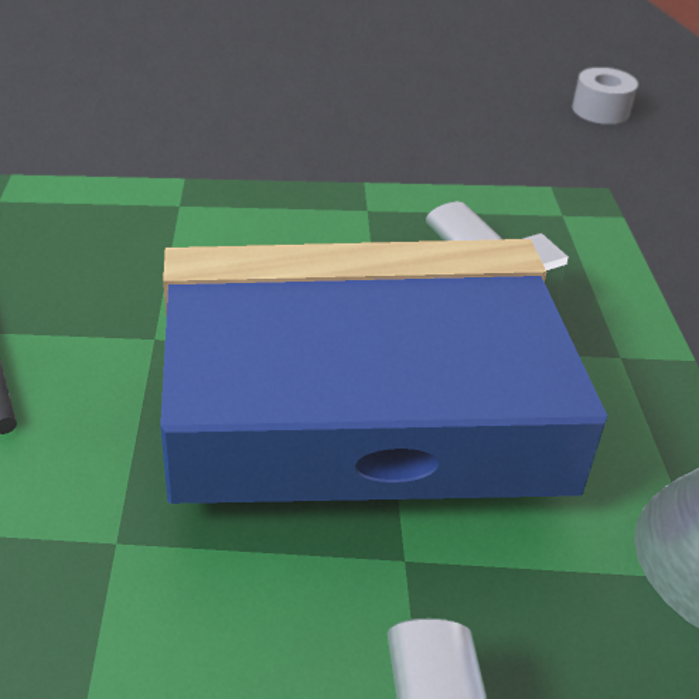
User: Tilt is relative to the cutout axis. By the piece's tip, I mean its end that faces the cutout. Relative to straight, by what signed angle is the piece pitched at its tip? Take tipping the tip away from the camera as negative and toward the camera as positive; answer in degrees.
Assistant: -5°

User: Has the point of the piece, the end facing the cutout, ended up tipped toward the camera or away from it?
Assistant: Away from it

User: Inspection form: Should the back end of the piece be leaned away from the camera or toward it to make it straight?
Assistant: The back end should be leaned 5° away from the camera.

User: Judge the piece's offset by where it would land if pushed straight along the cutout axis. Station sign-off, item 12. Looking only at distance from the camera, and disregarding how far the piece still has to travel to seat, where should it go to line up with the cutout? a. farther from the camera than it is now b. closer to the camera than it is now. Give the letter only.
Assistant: b
